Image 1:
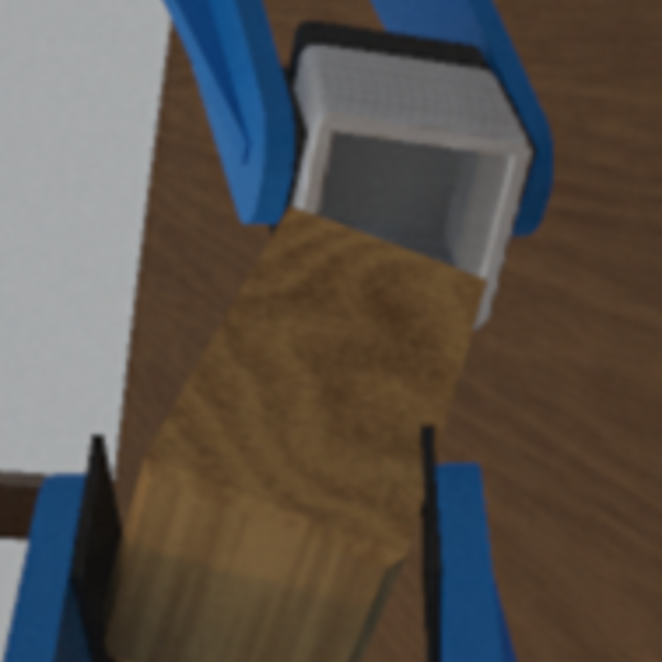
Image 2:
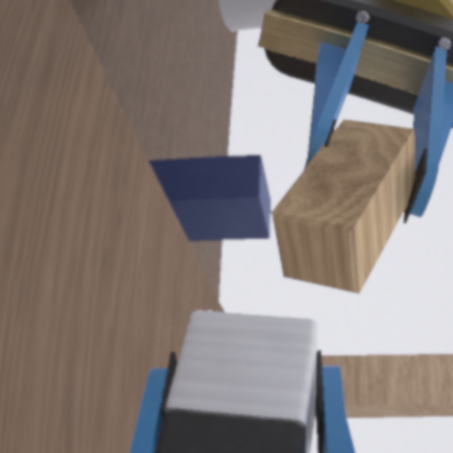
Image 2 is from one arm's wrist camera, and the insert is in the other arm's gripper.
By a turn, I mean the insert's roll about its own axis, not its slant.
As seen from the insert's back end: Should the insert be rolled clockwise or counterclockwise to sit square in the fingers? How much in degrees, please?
counterclockwise, 19.3 degrees
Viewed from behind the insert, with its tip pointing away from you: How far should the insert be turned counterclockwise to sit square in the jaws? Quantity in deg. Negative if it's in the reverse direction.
19.3
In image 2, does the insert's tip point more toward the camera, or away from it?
toward
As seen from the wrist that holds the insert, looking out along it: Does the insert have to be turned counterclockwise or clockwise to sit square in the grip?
counterclockwise
